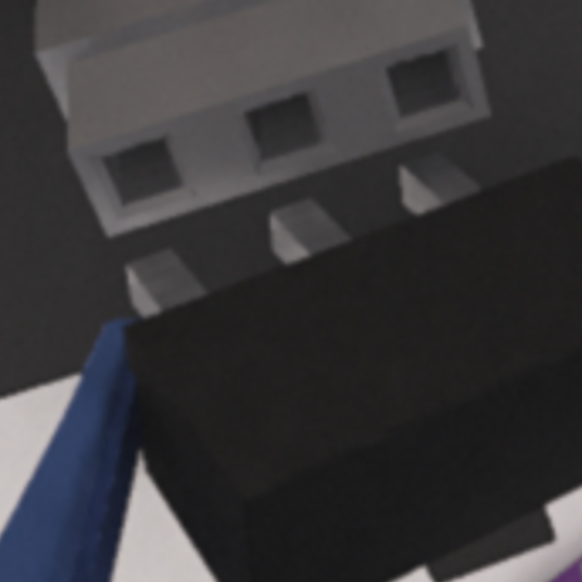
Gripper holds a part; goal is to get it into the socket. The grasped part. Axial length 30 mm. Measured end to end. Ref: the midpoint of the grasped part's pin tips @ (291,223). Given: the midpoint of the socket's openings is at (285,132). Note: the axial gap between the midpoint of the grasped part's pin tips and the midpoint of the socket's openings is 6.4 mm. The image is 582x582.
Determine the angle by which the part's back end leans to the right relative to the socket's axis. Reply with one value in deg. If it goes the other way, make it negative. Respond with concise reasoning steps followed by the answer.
Leading end at (291,223)
30 mm back along its center line: (508,452)
If it were straight, that would be at (354,518)
The difference has a component of 165.0 px to the right
At about 15.72 px/mm, that's 165.0 / 15.72 = 10.5 mm
Its back end leans asin(10.5 / 30) = 20° that way, so its leading end points to the left
So: 20

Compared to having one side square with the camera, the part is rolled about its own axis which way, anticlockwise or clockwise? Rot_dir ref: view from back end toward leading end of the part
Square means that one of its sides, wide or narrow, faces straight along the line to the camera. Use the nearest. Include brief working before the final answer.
Across its leading end, its midline runs from (129,283) to (438,170)
Square to the camera, that would run from (163,346) to (417,104)
So it's rolled about 31° clockwise
So: Clockwise

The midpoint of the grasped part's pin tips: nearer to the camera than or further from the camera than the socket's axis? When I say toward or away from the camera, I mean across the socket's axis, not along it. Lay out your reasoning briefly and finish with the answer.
Leading end at (291,223), socket at (285,132)
Gap along the axis ≈ 6.4 mm
Pushed straight in, it lands at (281,176)
Its miss has a component of 42.1 px further from the camera
Scale that way ≈ 9.83 px/mm
Offset = 42.1 / 9.83 = 4.3 mm
So: Further

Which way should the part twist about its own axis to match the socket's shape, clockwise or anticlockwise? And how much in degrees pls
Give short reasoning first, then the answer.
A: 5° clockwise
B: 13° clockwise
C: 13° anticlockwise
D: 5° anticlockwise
Across its leading end, its midline runs from (129,283) to (438,170)
Matched to the socket, that would run from (138,314) to (434,139)
So it's rolled about 13° clockwise
So: C
